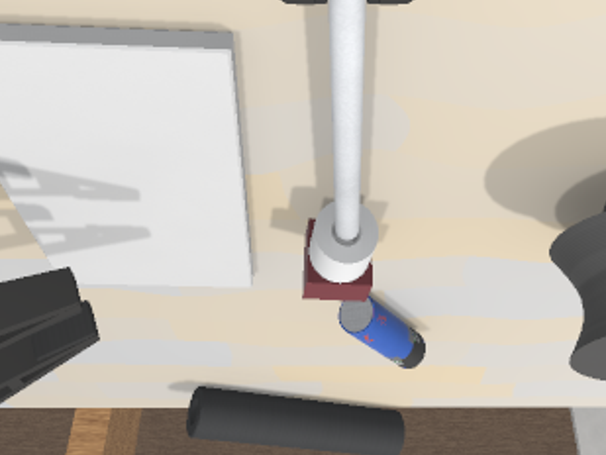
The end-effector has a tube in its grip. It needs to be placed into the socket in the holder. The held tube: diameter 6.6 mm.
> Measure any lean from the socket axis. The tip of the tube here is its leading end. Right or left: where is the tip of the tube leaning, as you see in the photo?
right
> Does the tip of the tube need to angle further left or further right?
Further left
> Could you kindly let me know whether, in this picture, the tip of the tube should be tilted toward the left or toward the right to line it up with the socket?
The tip should be tilted toward the left.
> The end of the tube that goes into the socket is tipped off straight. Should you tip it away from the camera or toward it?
toward
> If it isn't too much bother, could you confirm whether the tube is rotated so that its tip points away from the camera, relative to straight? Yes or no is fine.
Yes
